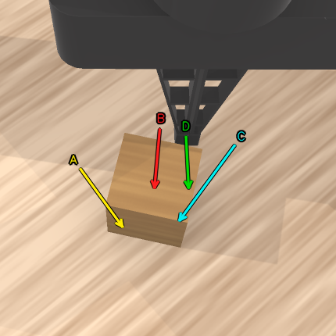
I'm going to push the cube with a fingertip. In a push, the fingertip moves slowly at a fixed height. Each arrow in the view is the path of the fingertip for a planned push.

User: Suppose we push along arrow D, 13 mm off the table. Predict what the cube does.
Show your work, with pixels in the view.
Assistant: The push goes from (186, 136) to (188, 187).
In the view, it goes mostly down.
The center of mass is at (153, 191). Projected to the push's height, it's at (152, 197).
The push's line passes right of the center of mass.
Pushing down, right of the center of mass, turns it clockwise.
Answer: It slides, and turns clockwise by about 20° (seen from above).
